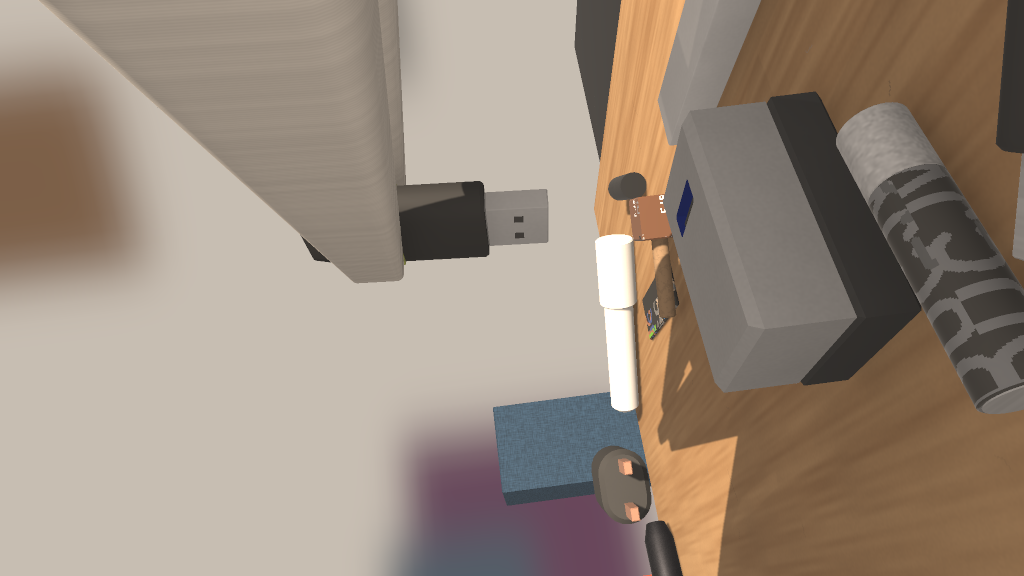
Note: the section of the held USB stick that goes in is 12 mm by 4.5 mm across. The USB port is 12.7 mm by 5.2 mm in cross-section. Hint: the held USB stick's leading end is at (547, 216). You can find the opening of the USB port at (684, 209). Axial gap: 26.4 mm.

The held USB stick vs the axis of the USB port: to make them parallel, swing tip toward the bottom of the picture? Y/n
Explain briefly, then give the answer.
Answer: Tip at (547, 216)
20 mm back along its center line: (445, 222)
If it were straight, that would be at (446, 229)
The difference has a component of 7.0 px toward the top of the picture
At about 5.14 px/mm, that's 7.0 / 5.14 = 1.4 mm
Its back end leans asin(1.4 / 20) = 4° that way, so its tip points toward the bottom of the picture
Final answer: no
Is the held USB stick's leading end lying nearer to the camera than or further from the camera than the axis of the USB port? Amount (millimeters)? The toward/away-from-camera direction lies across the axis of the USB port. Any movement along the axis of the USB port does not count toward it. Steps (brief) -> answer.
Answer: Tip at (547, 216), USB port at (684, 209)
Gap along the axis ≈ 26.4 mm
Pushed straight in, it lands at (680, 199)
Its miss has a component of 2.6 px further from the camera
Scale that way ≈ 1.46 px/mm
Offset = 2.6 / 1.46 = 1.8 mm
Final answer: further, 1.8 mm
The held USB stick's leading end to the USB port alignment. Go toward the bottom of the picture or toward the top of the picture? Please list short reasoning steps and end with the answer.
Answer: Tip at (547, 216), USB port at (684, 209)
Gap along the axis ≈ 26.4 mm
Pushed straight in, it lands at (680, 199)
Its miss has a component of 9.8 px toward the top of the picture
Scale that way ≈ 5.15 px/mm
Offset = 9.8 / 5.15 = 1.9 mm
Final answer: down
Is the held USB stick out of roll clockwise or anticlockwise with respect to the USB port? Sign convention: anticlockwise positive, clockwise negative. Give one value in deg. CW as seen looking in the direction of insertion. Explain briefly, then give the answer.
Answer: Across its tip, its midline runs from (546, 207) to (548, 225)
Matched to the USB port, that would run from (546, 207) to (548, 226)
So it's rolled about 1° anticlockwise
Final answer: 1
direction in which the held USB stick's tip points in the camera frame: [1.00, -0.06, -0.01]
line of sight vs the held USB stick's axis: 87°
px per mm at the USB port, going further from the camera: 1.5
